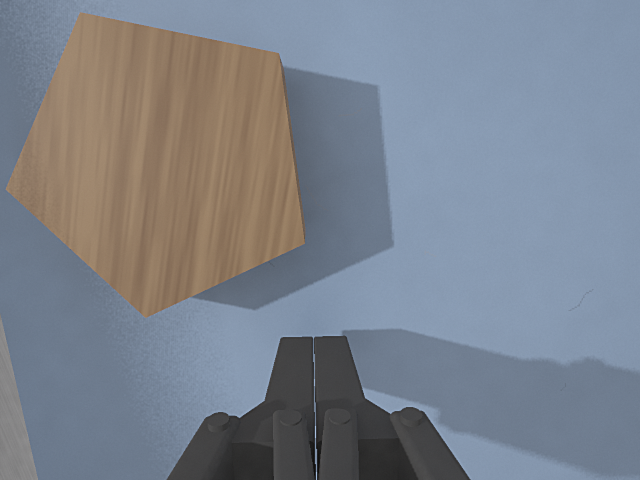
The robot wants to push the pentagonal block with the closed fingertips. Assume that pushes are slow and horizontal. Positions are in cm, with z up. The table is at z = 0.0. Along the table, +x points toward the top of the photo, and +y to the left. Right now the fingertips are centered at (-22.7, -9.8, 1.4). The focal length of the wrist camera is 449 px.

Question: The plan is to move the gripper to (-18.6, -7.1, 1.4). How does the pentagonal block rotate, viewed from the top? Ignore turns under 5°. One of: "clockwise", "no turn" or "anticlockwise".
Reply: no turn

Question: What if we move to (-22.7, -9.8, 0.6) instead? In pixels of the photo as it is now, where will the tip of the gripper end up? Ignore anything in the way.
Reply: (313, 352)

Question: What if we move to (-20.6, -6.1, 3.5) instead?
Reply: (162, 327)
